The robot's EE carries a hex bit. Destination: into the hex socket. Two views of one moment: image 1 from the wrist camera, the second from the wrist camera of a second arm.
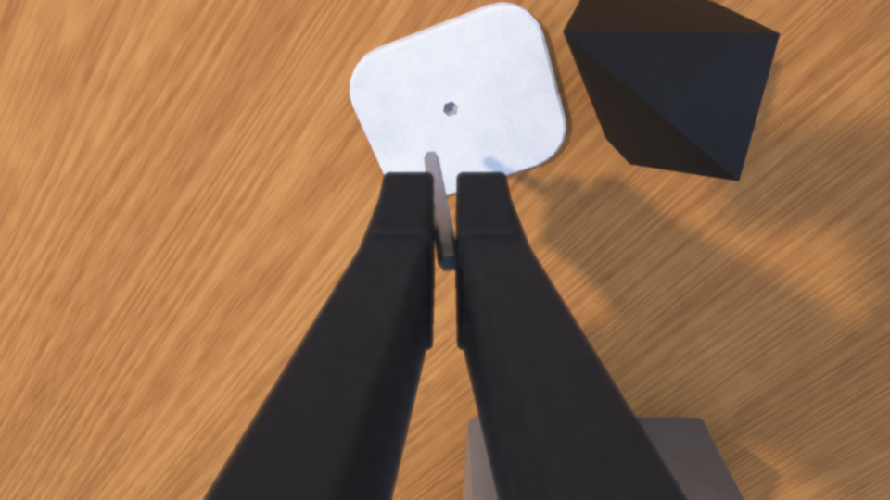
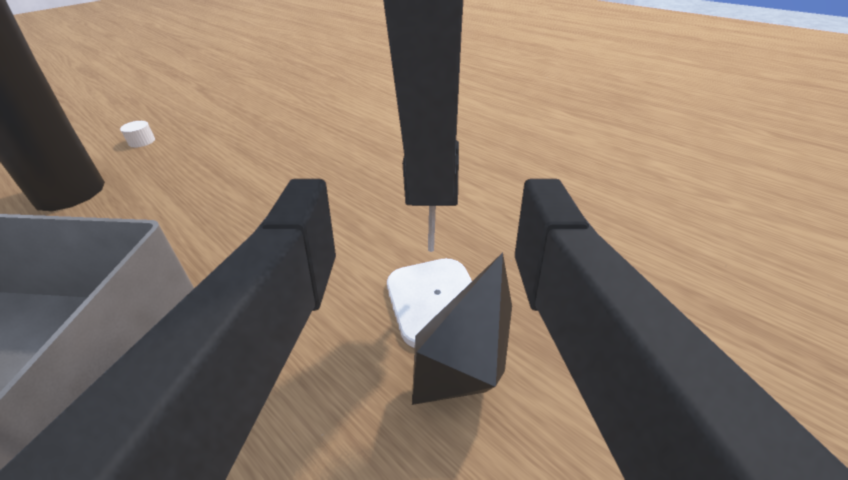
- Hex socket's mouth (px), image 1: (450, 109)
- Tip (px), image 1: (431, 157)
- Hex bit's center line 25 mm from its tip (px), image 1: (437, 196)
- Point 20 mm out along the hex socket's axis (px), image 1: (452, 132)
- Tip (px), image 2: (430, 249)
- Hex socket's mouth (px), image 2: (437, 292)
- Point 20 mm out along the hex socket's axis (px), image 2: (437, 267)
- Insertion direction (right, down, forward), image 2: [0.03, 0.76, 0.65]
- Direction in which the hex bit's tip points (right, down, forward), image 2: [-0.02, 0.72, 0.69]
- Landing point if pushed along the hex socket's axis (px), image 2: (431, 284)
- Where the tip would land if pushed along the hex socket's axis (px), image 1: (431, 121)
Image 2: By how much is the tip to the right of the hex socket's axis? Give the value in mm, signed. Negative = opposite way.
-3
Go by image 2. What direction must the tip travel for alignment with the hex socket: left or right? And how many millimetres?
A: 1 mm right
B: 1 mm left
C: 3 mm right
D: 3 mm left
C
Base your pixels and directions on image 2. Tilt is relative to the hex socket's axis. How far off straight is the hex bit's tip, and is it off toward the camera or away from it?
4°, away from the camera
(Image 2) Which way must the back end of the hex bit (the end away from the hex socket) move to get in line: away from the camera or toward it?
Away from the camera
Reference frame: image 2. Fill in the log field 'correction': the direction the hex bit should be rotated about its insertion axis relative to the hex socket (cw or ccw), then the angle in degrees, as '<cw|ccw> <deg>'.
ccw 18
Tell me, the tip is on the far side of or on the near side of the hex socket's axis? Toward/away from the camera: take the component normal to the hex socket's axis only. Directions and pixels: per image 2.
Far side
